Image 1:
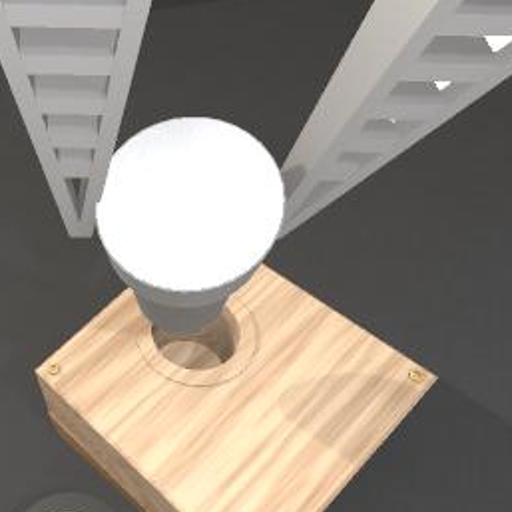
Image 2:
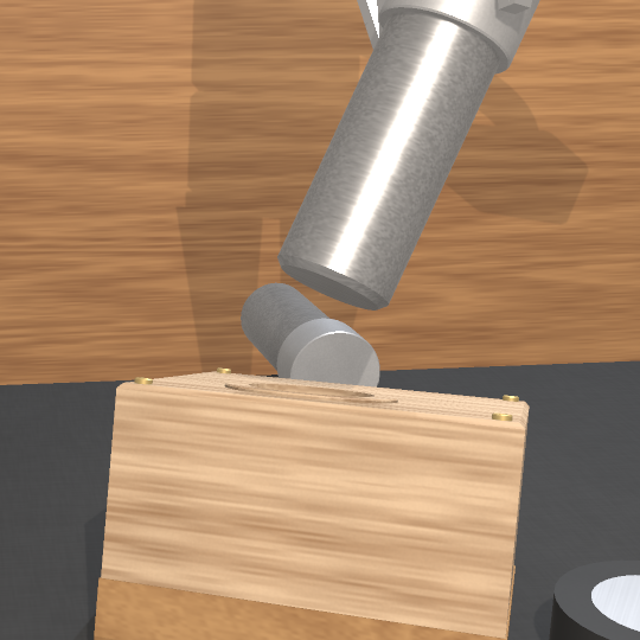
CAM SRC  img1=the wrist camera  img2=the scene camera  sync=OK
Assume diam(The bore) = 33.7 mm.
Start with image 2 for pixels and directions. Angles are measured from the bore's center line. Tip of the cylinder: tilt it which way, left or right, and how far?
19° to the right
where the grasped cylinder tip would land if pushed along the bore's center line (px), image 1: (175, 326)
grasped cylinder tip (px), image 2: (329, 287)
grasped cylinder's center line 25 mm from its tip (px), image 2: (368, 202)
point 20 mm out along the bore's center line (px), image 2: (317, 316)
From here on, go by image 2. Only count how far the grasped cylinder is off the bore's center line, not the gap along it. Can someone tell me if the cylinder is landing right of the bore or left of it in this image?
It's landing right of it.
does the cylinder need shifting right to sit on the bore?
no
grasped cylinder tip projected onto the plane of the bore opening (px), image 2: (319, 392)
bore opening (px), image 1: (195, 331)
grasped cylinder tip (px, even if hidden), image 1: (180, 289)
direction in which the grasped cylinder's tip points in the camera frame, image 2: [-0.42, 0.90, -0.04]
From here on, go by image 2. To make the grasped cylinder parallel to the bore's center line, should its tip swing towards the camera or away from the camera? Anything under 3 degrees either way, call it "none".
away
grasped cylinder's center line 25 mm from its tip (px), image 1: (181, 274)
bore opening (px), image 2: (310, 390)
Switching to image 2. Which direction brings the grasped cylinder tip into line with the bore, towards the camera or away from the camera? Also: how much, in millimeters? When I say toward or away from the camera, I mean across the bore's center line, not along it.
7.4 mm away
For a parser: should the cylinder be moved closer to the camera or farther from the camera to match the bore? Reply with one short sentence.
It should be moved farther from the camera.
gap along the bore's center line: 27.6 mm
